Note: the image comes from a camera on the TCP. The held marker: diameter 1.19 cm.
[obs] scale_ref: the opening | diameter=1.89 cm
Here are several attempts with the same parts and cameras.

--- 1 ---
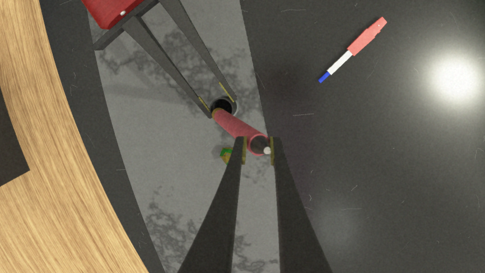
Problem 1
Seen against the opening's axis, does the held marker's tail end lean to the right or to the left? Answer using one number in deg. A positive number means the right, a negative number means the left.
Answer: 18.7
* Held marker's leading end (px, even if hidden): [218, 114]
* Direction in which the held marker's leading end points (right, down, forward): [-0.29, -0.19, 0.94]

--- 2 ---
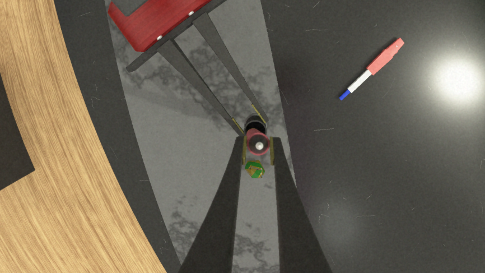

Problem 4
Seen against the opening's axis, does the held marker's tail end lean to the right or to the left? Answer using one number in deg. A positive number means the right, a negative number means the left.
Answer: 2.4
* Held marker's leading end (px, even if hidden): [253, 134]
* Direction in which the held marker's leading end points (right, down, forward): [-0.01, -0.02, 1.00]

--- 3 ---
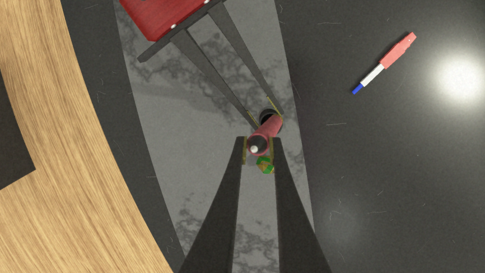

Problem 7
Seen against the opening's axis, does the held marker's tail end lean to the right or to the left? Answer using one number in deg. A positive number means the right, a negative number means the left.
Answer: -8.5
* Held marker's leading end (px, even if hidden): [276, 120]
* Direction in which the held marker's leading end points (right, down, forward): [0.18, -0.14, 0.97]

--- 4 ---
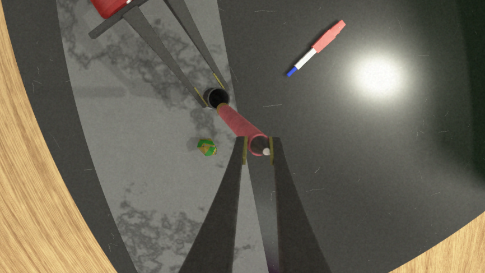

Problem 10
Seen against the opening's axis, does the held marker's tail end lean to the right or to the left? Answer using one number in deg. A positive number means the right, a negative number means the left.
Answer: 0.1
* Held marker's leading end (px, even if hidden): [223, 109]
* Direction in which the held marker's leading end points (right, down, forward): [-0.25, -0.23, 0.94]

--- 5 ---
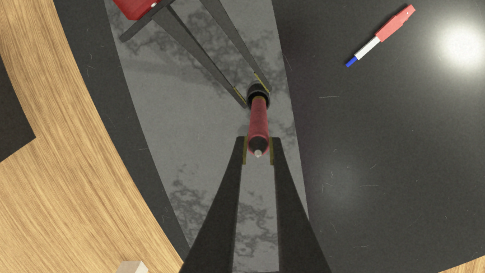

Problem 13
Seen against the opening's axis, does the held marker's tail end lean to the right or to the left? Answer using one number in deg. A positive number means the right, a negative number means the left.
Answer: -0.2
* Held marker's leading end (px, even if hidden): [258, 102]
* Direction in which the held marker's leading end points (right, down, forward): [0.04, -0.29, 0.96]

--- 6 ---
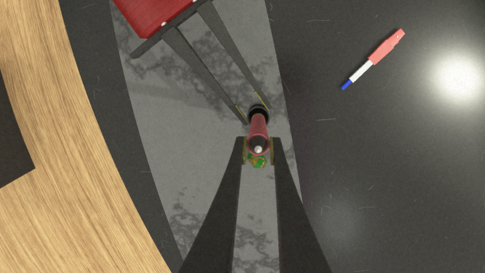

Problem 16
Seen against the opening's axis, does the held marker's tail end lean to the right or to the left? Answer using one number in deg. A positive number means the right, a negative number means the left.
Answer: 0.0
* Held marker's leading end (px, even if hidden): [258, 119]
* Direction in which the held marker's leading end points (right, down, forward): [0.04, -0.15, 0.99]

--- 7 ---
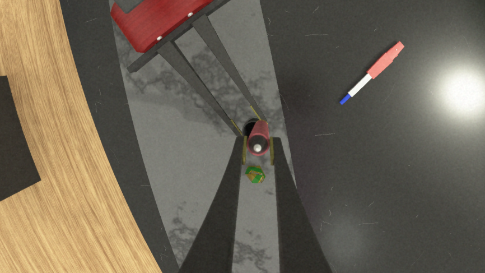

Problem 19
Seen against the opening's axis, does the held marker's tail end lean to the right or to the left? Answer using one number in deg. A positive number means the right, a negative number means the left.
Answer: 0.0
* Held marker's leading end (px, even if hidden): [261, 126]
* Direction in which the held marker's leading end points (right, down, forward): [0.06, -0.09, 0.99]

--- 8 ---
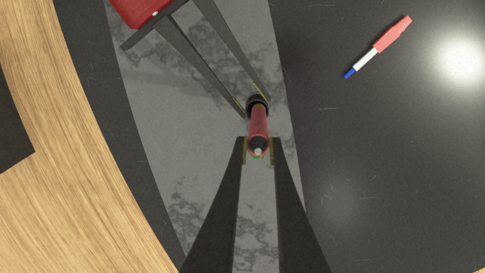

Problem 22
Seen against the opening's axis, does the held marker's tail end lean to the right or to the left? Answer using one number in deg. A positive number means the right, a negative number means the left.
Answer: -0.2
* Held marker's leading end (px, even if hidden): [258, 110]
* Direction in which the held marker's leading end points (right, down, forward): [0.04, -0.23, 0.97]
